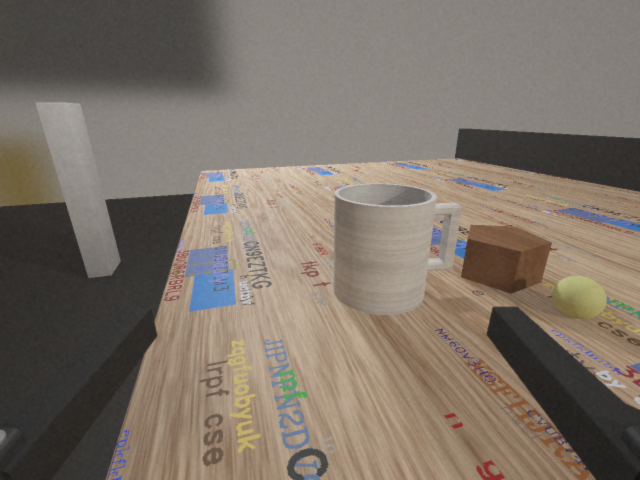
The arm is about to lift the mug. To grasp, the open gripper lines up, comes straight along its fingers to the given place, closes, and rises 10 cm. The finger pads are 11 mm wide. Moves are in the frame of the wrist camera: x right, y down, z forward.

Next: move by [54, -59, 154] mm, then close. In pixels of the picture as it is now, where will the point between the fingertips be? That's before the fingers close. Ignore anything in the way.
[387, 200]

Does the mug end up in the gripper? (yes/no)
yes

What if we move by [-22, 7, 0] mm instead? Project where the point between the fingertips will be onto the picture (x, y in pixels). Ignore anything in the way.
[253, 342]

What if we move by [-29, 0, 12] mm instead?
[242, 313]

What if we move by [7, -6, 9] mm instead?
[342, 299]
